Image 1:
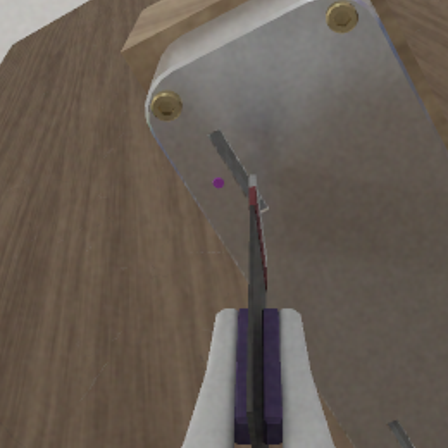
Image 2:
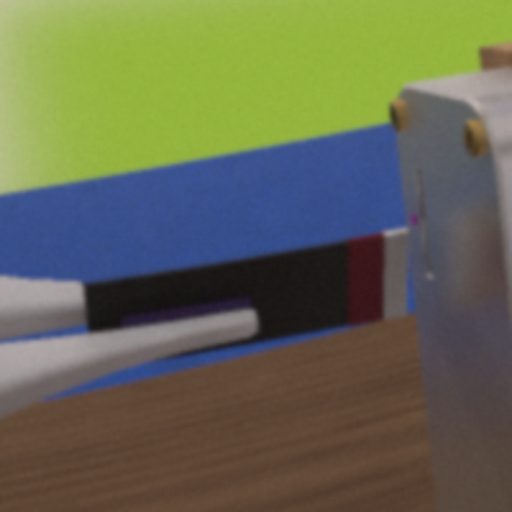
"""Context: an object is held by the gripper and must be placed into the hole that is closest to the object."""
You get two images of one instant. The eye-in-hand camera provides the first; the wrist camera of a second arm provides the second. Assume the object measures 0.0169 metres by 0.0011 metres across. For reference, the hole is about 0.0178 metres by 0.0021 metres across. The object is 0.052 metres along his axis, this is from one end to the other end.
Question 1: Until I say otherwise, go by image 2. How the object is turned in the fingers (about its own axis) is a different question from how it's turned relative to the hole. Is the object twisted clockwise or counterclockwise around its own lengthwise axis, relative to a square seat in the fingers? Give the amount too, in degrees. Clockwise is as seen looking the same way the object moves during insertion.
7 degrees counterclockwise

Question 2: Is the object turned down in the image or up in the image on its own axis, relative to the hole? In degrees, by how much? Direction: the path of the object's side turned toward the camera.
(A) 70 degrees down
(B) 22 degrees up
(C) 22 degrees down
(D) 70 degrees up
C

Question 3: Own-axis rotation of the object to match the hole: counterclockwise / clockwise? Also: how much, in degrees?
22 degrees counterclockwise

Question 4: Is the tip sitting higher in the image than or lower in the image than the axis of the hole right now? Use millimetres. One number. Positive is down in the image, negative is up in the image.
+7.4

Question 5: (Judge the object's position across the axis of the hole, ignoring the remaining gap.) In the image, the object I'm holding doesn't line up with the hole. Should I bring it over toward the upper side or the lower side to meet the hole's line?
upper

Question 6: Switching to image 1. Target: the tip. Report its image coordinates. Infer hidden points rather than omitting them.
(258, 216)

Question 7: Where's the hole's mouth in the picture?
(238, 172)

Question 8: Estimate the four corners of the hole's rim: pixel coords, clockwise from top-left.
(209, 135), (219, 130), (267, 208), (257, 213)

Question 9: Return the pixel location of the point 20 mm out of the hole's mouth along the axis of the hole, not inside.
(235, 235)

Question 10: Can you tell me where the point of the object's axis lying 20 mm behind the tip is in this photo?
(258, 288)

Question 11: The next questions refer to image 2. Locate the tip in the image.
(406, 272)

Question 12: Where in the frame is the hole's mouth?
(423, 223)

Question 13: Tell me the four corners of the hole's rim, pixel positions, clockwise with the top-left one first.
(415, 169), (419, 170), (431, 277), (427, 274)

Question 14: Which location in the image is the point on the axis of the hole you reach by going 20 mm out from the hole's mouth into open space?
(305, 245)

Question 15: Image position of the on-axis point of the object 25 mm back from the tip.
(257, 300)

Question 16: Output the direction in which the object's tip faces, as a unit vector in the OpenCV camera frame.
[0.97, -0.11, 0.21]

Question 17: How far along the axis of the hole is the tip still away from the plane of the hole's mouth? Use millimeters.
3.8 mm

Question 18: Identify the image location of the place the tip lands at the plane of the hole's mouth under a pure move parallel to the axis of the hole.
(428, 268)

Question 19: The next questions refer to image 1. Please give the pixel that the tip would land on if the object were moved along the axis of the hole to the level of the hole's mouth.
(258, 205)

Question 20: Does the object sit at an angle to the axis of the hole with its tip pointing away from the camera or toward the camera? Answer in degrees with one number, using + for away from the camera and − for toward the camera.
0
